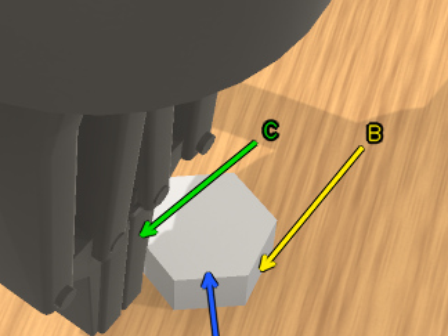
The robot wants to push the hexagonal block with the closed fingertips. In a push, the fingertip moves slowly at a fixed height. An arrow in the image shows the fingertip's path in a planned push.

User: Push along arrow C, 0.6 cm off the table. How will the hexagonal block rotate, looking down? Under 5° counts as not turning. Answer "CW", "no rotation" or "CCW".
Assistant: CCW
